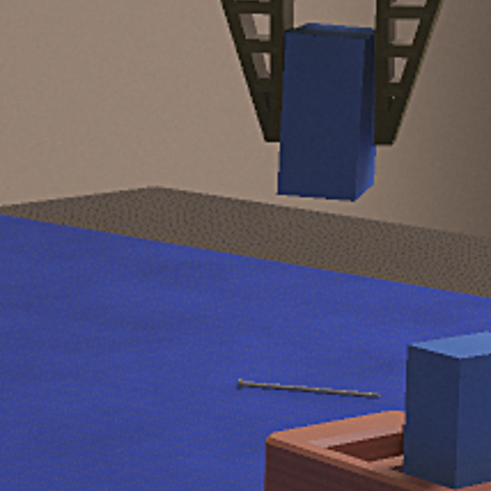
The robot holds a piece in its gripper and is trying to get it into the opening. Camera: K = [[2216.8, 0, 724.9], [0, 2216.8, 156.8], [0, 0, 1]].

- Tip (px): (326, 189)
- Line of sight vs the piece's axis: 80 degrees
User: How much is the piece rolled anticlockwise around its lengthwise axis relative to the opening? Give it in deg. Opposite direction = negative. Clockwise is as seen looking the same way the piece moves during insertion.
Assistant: 40
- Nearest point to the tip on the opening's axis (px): (394, 190)
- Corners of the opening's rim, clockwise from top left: (316, 442), (401, 425), (455, 442), (370, 459)
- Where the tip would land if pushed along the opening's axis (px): (318, 443)
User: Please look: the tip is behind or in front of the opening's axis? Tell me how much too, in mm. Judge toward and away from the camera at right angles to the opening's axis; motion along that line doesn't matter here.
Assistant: Unclear from this view: somewhere between 4 mm in front and 6 mm behind. A closer look or another angle would help.
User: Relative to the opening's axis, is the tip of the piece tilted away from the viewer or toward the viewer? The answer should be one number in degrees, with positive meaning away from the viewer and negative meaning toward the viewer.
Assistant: 2
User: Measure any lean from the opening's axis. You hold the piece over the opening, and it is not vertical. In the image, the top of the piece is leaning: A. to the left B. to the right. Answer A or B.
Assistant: B
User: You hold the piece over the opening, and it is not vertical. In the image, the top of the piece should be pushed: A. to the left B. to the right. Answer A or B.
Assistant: A
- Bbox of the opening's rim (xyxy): [316, 425, 455, 459]
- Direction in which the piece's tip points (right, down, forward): [-0.09, 0.98, 0.15]
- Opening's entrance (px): (386, 442)
